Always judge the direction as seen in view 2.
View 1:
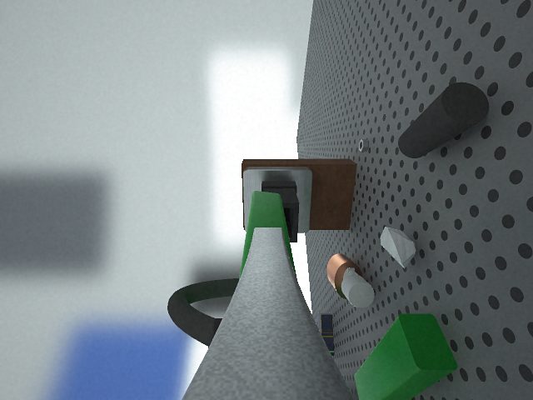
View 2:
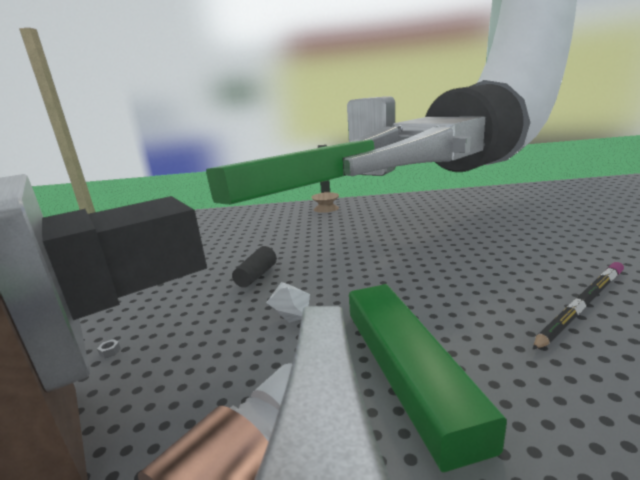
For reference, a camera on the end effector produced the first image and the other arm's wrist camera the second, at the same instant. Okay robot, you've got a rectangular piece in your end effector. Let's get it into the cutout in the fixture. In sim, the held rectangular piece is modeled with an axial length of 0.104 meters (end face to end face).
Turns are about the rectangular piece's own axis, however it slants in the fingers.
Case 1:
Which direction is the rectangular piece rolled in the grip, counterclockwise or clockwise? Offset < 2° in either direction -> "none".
counterclockwise
